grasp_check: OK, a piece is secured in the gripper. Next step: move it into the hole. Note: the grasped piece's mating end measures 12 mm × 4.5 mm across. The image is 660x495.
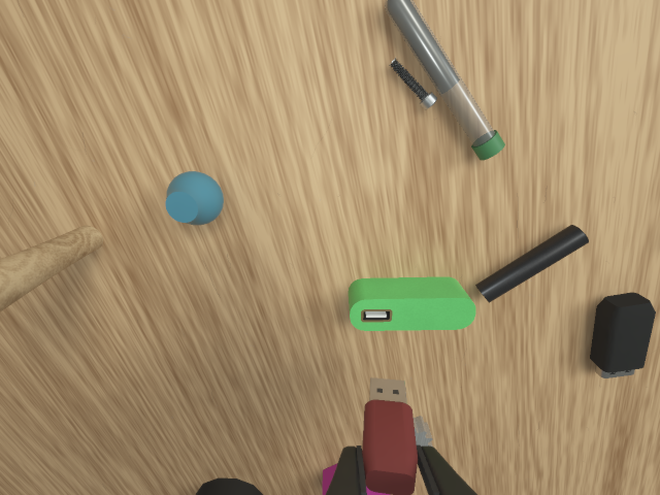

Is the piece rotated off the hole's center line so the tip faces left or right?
Right
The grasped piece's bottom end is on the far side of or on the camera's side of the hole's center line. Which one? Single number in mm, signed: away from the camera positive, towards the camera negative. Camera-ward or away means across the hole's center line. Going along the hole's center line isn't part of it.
1
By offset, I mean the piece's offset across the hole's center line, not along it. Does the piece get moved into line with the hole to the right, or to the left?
right
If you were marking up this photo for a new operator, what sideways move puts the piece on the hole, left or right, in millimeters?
Right, 1 mm
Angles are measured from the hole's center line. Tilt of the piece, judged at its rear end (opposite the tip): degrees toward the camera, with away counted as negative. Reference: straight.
2.7°
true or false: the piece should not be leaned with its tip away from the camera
true
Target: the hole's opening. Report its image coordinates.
(376, 315)
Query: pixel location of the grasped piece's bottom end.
(387, 383)
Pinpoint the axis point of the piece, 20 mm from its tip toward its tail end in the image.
(388, 435)
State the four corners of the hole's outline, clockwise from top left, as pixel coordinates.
(363, 311), (389, 311), (389, 319), (363, 320)
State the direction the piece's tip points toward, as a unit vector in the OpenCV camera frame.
[0.14, -0.37, 0.92]
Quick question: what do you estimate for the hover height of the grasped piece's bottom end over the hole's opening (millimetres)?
40
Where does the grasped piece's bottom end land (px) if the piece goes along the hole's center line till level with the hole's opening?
(374, 317)
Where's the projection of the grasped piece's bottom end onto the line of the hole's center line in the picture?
(390, 381)
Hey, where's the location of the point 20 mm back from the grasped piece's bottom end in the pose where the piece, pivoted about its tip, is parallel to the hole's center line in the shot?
(397, 436)
